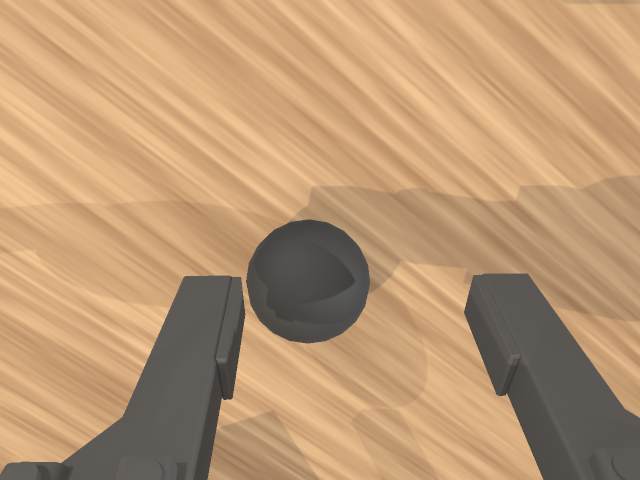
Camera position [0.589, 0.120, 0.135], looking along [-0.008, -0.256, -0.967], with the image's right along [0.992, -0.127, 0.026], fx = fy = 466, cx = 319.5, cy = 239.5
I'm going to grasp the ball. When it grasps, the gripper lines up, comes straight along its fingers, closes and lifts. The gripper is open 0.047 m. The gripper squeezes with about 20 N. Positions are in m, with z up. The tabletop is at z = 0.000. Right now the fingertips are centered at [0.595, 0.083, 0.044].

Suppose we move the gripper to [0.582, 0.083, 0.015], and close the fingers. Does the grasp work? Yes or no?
Yes
